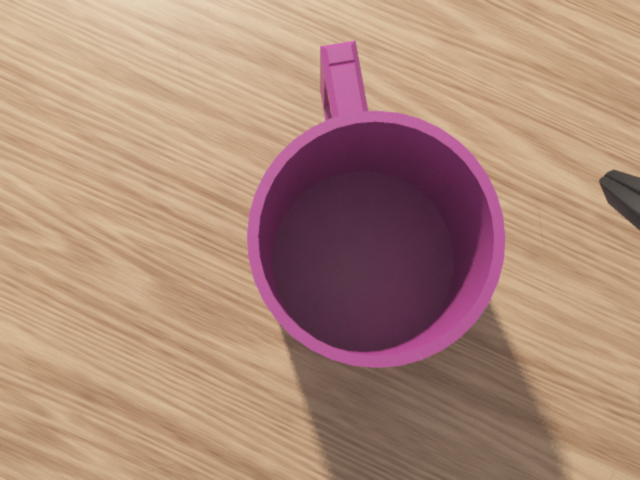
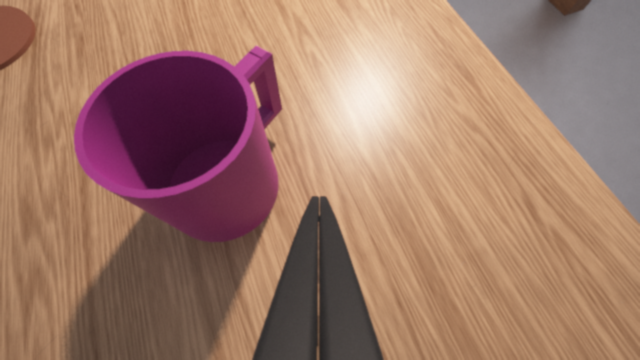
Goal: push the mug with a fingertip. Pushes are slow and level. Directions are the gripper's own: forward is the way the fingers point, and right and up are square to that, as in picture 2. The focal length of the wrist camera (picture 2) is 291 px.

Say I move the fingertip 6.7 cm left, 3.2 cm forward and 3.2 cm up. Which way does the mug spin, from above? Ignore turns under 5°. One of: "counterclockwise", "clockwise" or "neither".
neither

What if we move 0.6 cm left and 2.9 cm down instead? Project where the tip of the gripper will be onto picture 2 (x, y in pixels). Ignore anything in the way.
(306, 259)

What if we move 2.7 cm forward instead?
(319, 182)

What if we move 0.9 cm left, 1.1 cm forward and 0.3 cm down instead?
(300, 200)

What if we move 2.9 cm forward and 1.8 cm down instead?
(319, 211)

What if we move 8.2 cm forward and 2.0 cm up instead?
(319, 124)

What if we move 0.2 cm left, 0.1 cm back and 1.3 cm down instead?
(314, 232)

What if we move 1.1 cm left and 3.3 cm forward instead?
(299, 178)
